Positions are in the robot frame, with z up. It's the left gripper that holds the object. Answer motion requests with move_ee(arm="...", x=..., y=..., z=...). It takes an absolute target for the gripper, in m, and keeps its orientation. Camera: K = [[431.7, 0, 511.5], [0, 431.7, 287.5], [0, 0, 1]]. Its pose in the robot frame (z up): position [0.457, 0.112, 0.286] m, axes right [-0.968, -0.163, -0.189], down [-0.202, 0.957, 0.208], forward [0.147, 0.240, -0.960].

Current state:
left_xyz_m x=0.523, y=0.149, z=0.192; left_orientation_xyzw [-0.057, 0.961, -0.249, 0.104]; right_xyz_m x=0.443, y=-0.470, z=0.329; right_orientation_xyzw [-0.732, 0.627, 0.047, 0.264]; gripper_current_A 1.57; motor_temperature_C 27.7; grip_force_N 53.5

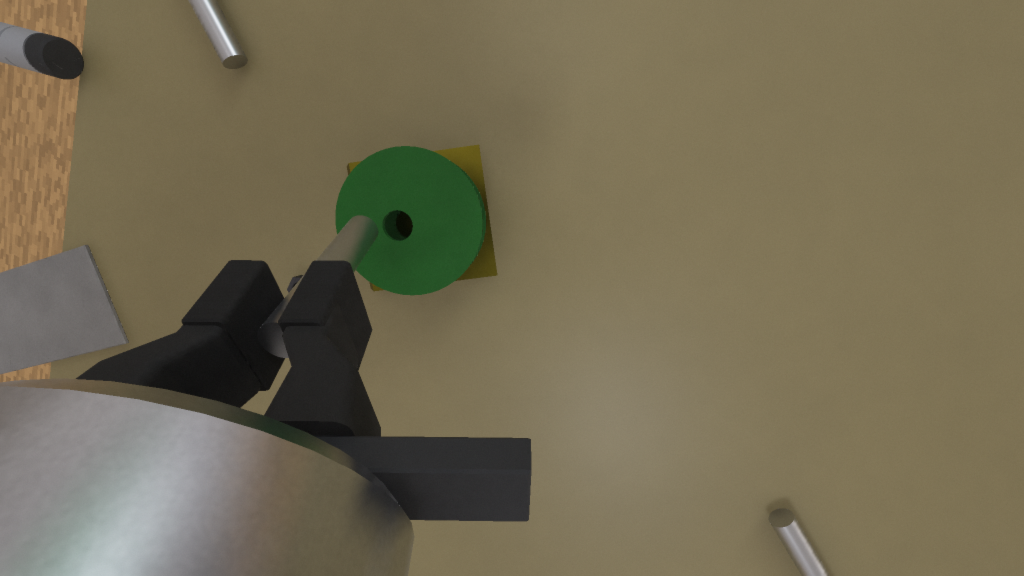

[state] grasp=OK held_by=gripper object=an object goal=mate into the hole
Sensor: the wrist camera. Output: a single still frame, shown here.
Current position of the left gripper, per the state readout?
x=0.523, y=0.149, z=0.192

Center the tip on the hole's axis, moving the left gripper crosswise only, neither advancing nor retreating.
move_ee(arm="left", x=0.516, y=0.147, z=0.191)
